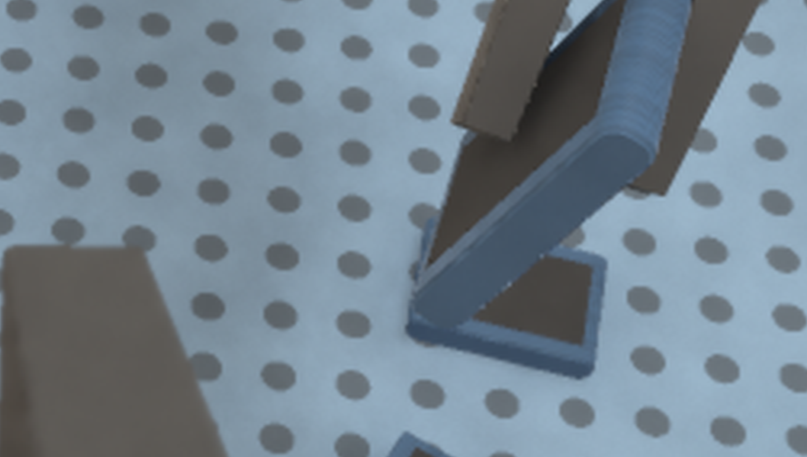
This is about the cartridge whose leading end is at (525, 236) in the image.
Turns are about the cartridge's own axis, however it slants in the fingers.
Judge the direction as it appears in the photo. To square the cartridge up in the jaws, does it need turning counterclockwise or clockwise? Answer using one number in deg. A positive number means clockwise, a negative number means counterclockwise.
-15
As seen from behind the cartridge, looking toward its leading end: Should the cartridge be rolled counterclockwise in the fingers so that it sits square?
no
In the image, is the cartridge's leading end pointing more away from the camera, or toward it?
toward
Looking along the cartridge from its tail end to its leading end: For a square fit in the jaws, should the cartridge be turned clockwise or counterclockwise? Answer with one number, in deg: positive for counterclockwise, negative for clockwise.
-15
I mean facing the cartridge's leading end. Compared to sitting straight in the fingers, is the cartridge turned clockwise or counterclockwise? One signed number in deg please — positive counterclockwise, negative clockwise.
-15
